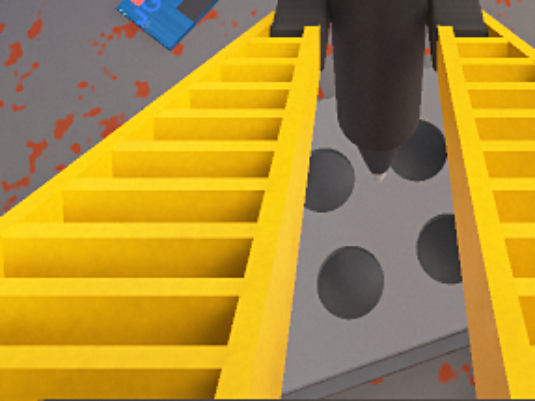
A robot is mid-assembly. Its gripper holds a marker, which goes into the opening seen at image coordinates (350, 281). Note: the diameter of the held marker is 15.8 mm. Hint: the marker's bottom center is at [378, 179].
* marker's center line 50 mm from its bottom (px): [378, 62]
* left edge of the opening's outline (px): [316, 282]
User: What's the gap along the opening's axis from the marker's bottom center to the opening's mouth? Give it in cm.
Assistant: Hard to tell when looking along the axis: about 3.40 to 6.00 cm. A look from the side would settle it.
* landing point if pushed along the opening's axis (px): [383, 234]
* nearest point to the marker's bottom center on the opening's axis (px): [339, 232]
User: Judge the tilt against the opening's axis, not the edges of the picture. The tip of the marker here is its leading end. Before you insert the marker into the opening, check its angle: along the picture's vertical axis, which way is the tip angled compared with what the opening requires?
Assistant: Down
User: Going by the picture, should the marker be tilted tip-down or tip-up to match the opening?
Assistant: tip-up
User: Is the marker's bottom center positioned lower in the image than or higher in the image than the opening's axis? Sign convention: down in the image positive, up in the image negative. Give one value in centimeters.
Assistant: -1.08
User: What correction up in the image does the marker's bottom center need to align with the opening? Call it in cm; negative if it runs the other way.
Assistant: -1.08
